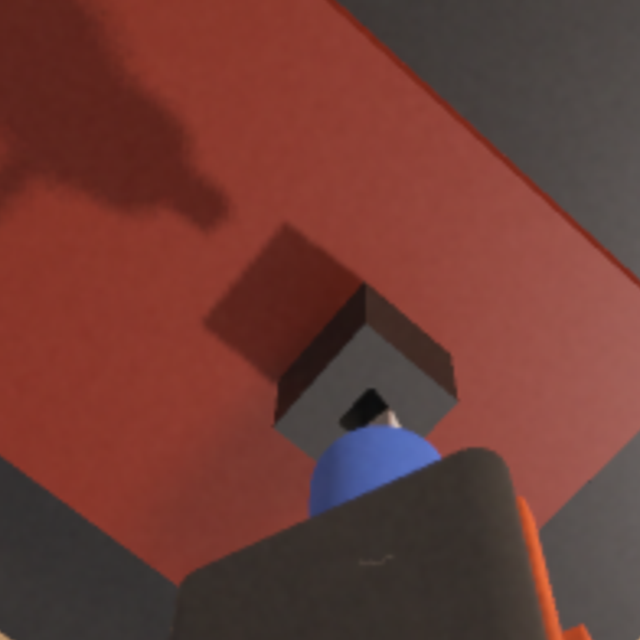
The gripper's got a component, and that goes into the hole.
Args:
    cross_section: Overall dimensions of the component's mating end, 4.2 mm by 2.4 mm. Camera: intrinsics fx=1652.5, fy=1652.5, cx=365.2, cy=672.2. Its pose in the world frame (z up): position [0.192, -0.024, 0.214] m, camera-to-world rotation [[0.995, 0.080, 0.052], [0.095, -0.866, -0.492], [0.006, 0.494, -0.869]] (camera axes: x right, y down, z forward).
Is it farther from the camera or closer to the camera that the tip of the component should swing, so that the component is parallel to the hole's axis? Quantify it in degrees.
0°
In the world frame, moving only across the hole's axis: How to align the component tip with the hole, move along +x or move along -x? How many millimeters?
-x, 0.6 mm
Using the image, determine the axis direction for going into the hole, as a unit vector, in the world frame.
[0.00, 0.00, -1.00]
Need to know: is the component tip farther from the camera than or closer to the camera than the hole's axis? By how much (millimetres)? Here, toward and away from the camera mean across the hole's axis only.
Closer, 3.4 mm
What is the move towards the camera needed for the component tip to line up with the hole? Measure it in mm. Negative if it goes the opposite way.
-3.4
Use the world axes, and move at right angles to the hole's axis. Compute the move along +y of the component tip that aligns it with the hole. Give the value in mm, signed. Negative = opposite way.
-3.5
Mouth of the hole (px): (365, 414)
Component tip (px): (378, 433)
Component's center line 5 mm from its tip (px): (379, 456)
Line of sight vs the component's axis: 21°
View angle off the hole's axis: 21°
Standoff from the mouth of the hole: 13.2 mm
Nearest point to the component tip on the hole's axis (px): (366, 472)
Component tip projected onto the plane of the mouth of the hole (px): (376, 378)
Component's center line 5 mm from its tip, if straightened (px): (379, 456)
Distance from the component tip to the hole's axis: 3.5 mm
